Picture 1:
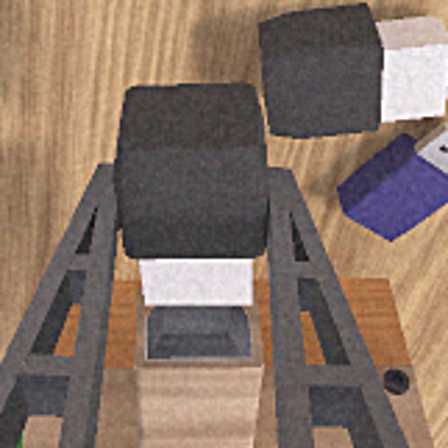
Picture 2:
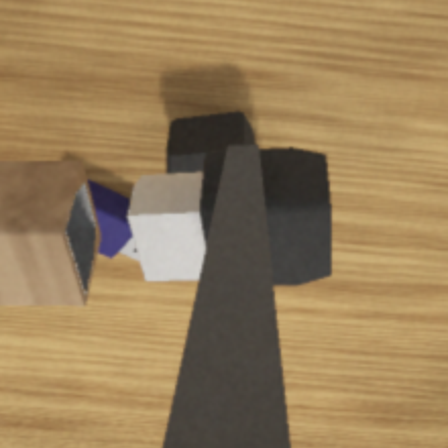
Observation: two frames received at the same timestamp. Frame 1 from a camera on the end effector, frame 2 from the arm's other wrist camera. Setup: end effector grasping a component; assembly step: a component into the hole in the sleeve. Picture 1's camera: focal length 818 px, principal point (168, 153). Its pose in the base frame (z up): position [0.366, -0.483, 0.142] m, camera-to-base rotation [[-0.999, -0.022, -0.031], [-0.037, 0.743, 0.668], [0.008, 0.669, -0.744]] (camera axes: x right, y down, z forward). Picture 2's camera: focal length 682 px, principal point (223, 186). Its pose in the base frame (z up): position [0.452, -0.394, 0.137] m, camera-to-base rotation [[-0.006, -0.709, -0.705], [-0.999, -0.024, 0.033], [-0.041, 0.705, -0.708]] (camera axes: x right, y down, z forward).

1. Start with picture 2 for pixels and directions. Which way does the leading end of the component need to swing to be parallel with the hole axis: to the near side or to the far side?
near side
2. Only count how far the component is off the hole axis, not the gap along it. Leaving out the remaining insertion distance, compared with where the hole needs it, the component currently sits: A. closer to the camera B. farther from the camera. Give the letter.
B
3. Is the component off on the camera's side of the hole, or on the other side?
the other side
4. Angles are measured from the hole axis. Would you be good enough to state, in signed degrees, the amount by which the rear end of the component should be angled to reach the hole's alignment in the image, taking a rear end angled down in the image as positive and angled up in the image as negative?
+2°
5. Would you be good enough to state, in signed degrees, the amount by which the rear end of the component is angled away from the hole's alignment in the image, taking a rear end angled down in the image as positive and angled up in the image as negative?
-2°
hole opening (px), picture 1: (198, 323)
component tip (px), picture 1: (198, 273)
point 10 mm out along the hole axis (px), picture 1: (199, 287)
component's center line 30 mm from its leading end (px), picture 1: (190, 141)
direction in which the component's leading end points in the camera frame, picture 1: [0.06, 0.74, 0.67]
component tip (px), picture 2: (141, 223)
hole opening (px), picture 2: (83, 234)
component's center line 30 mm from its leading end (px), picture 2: (301, 216)
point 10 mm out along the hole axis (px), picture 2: (136, 234)
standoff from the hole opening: 1.07 cm
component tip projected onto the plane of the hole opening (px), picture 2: (85, 223)
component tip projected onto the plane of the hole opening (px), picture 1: (197, 311)
